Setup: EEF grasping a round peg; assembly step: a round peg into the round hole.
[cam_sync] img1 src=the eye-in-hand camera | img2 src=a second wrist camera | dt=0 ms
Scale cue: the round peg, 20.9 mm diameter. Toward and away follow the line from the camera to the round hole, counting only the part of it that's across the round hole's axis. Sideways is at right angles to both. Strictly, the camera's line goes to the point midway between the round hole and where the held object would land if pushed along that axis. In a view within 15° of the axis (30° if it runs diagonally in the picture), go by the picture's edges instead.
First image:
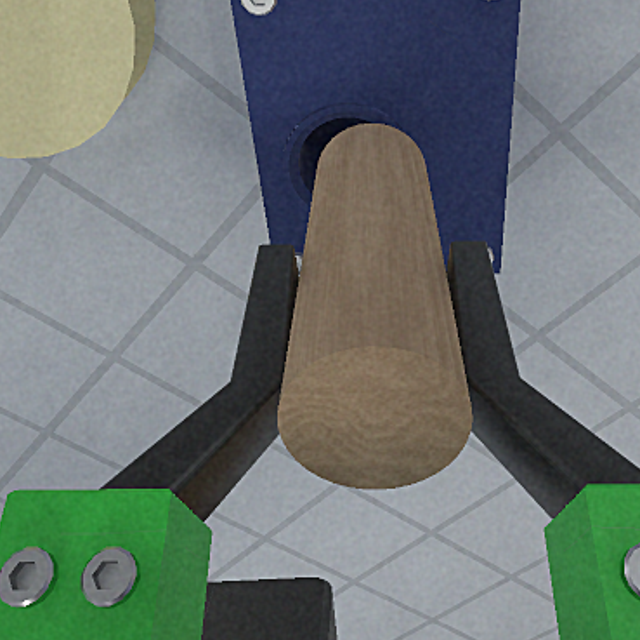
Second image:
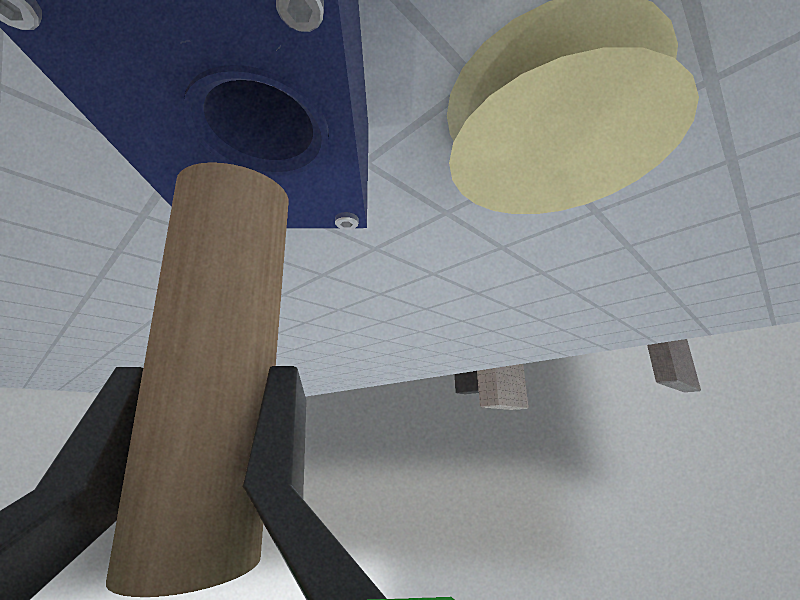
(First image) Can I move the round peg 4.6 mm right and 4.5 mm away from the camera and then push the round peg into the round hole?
Not yet. That move goes the wrong way. Swing the round peg's rear end 3° away from the camera, pivoting on its tip. Move the round peg 4.6 mm left and 4.5 mm away from the camera. Then guide it straight in.

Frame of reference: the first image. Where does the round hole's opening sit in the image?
(348, 169)

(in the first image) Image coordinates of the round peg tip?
(371, 176)

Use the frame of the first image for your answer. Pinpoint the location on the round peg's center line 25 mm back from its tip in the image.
(372, 240)

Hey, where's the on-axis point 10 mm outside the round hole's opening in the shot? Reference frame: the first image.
(347, 191)

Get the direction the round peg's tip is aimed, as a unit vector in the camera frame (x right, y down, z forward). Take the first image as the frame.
[0.02, -0.53, 0.85]

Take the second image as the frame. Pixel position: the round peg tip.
(235, 194)

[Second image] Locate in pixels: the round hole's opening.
(259, 132)

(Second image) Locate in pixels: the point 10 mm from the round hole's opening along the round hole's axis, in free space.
(253, 172)

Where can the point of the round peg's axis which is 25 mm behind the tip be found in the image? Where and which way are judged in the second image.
(220, 313)

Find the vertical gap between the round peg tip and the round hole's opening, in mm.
12.2

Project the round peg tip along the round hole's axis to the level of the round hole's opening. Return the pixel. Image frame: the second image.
(242, 146)

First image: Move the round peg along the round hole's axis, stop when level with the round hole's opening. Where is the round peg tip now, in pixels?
(370, 149)

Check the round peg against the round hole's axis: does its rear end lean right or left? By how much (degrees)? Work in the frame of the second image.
1° right

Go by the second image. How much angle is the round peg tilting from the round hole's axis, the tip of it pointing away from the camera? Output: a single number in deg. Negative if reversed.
-3

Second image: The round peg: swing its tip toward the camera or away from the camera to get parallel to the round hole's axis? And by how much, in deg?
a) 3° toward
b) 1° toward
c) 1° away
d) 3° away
d
